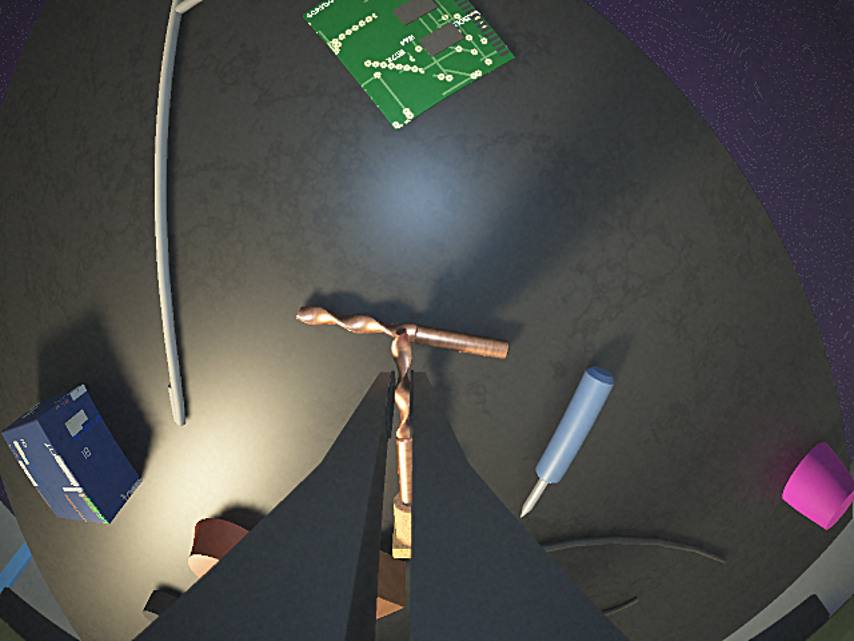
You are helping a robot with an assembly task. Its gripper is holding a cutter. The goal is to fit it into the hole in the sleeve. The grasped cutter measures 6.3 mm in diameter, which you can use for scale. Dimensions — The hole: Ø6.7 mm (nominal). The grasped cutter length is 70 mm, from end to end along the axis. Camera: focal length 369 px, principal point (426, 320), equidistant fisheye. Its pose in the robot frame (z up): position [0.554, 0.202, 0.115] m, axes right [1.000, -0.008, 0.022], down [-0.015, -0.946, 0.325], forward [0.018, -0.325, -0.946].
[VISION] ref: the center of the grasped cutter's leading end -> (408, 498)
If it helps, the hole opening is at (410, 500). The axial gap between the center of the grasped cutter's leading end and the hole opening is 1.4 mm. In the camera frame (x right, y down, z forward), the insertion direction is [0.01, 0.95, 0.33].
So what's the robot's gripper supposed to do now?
Move the cutter 0.6 mm right. Then slide it straight in.
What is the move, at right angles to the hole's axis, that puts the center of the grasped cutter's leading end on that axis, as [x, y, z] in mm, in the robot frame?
[0.6, 0.0, -0.2]
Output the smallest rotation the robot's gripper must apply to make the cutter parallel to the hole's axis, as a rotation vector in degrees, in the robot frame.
[0, 0, 0]
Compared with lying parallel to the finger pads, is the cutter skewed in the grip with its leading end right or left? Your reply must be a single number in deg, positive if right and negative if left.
0
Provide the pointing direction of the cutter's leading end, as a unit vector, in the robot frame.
[0.00, -1.00, 0.00]
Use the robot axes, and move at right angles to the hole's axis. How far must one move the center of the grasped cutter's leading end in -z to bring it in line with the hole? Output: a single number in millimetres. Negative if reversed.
+0.2
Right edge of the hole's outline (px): (418, 499)
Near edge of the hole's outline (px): (410, 506)
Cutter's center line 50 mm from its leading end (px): (403, 389)
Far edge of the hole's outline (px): (409, 494)
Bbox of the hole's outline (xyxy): [401, 494, 418, 506]
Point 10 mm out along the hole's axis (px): (409, 482)
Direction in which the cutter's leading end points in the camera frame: [0.01, 0.95, 0.33]
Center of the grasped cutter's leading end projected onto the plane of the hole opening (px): (408, 500)
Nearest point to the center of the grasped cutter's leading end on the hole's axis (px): (410, 497)
